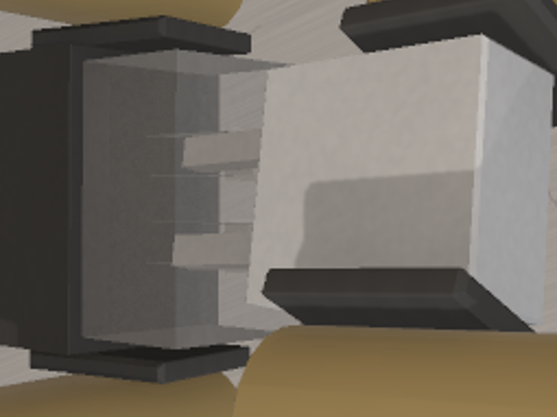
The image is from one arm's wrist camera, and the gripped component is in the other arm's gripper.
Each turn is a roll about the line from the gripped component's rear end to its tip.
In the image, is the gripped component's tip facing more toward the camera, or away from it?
away
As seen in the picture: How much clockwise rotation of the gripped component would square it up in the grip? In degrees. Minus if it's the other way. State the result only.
16
